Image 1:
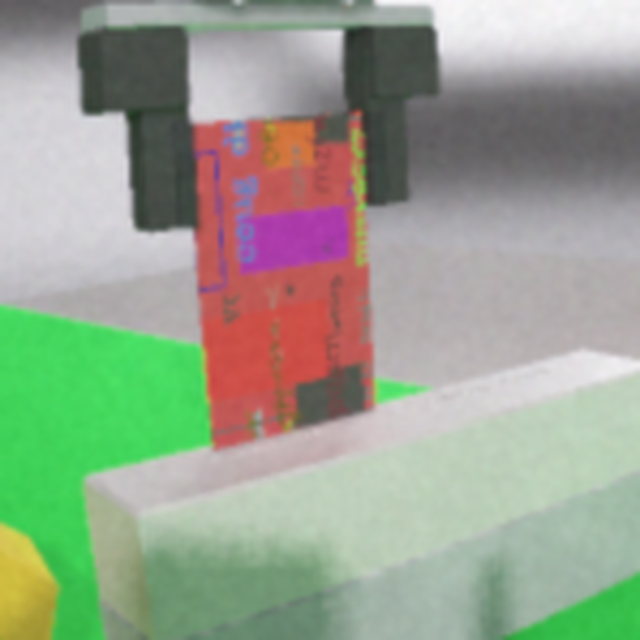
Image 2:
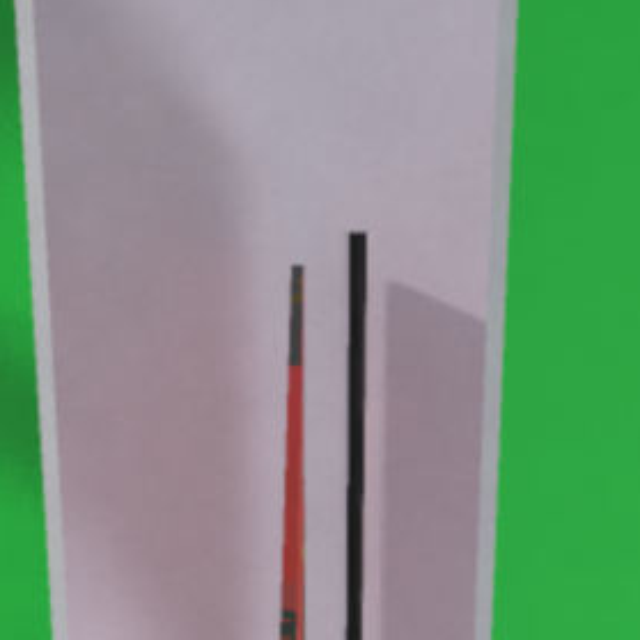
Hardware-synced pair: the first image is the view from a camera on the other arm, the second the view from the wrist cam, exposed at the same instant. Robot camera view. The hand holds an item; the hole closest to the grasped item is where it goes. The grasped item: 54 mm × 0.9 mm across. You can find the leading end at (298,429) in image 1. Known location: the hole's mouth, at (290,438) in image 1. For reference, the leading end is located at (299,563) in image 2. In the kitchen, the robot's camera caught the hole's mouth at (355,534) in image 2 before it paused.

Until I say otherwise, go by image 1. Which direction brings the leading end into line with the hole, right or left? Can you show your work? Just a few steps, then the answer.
Leading end at (298,429), hole at (290,438)
Gap along the axis ≈ 3.5 mm
Pushed straight in, it lands at (298,441)
Its miss has a component of 8.3 px right
Scale that way ≈ 3.56 px/mm
Offset = 8.3 / 3.56 = 2.3 mm
Answer: left

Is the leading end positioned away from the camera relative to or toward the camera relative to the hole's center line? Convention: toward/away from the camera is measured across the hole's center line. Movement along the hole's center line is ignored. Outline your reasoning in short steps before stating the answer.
Image 1: leading end at (298,429), hole at (290,438)
Image 2: leading end at (299,563), hole at (355,534)
Let g be the gap along the axis, d the offset away from image 1's camera, and s the offset to the right in image 1
s ≈ 2.3 mm
In image 1 it looks 2.2 mm out along the axis: 0.95 g + 0.3 d = 2.2
In image 2 it looks -4.4 mm across the axis (right is positive): 0.84 d - 0.54 s = -4.4
Solving: g = 3.5 mm, d = -3.8 mm
Answer: toward

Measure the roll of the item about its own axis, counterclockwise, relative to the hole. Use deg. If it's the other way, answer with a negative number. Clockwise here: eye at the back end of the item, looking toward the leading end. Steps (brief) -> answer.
Across its leading end, its midline runs from (217,449) to (371,410)
Matched to the hole, that would run from (217,449) to (371,410)
So it's rolled about 0°
Answer: 0
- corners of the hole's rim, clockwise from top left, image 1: (207,458), (363,418), (366,419), (209,459)
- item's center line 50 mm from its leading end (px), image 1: (285,251)
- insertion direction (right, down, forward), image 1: [0.04, 0.99, 0.16]
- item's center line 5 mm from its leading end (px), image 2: (298,606)
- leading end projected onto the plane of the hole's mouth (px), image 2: (299,534)
